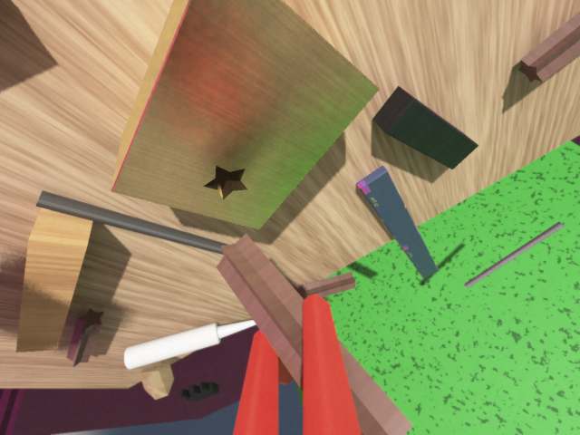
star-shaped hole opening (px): (227, 182)
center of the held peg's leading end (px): (235, 252)
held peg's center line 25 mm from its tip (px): (287, 318)
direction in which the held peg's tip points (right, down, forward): [-0.61, -0.57, 0.55]
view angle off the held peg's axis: 54 degrees
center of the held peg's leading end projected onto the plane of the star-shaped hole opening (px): (226, 203)

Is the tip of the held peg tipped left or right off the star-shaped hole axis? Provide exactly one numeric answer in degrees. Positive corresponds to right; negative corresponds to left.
-22

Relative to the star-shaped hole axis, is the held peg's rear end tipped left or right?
right

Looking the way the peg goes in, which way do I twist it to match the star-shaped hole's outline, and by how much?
Clockwise, 15°

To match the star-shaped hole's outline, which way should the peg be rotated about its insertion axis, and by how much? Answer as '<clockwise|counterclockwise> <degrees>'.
clockwise 15

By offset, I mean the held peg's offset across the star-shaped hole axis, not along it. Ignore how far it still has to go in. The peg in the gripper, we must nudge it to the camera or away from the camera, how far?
To the camera, 9 mm.

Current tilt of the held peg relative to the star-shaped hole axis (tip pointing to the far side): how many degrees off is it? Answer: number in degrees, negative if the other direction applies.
3

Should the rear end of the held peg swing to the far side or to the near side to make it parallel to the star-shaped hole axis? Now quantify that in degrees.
3 degrees to the far side

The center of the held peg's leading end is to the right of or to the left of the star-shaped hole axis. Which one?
left
